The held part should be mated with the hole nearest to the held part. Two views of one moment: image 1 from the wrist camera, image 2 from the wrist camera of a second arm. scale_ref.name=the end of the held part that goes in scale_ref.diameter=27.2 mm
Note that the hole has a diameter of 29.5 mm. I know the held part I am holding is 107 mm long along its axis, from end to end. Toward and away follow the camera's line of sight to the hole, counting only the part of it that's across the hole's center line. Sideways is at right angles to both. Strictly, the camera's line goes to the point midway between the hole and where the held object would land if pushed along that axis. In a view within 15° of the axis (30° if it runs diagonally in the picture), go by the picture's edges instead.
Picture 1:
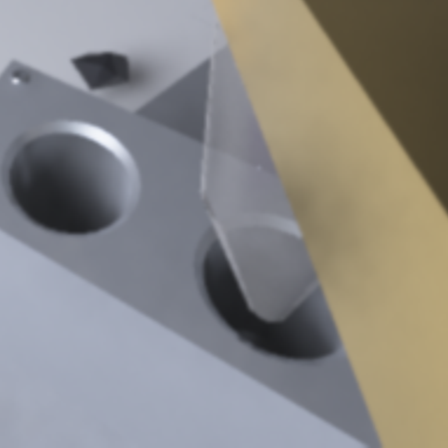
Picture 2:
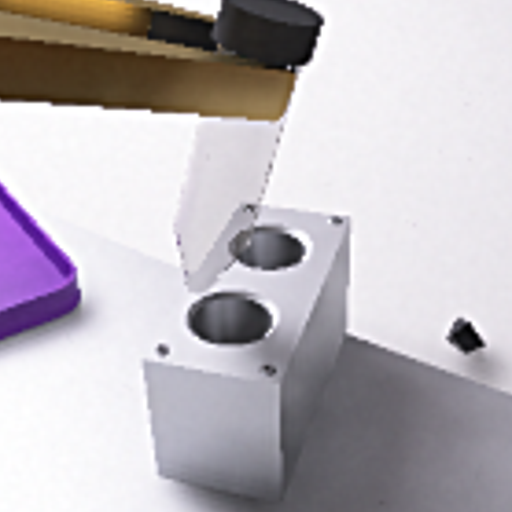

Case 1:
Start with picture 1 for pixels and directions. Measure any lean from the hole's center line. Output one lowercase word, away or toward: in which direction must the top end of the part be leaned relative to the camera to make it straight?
toward

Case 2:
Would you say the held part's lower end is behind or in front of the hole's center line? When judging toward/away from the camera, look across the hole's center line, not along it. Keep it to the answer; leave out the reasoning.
In front

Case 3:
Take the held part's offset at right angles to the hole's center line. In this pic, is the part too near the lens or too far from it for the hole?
Too near

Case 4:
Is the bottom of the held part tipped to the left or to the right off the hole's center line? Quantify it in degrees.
Right, 6.7 degrees
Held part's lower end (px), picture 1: [267, 307]
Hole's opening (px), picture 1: [278, 283]
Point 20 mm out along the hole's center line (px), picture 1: [294, 228]
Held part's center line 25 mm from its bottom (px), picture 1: [279, 202]
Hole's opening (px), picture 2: [231, 316]
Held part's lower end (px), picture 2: [196, 289]
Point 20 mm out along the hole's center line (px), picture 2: [229, 271]
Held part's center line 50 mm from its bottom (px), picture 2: [229, 166]
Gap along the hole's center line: 9.9 mm
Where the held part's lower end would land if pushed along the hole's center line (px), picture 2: [198, 311]
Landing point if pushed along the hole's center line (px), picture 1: [260, 333]

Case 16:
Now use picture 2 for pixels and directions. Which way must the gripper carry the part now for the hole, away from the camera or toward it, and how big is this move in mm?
Toward the camera, 4.5 mm.

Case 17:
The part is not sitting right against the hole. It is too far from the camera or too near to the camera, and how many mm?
Too far from the camera, by 4.5 mm.
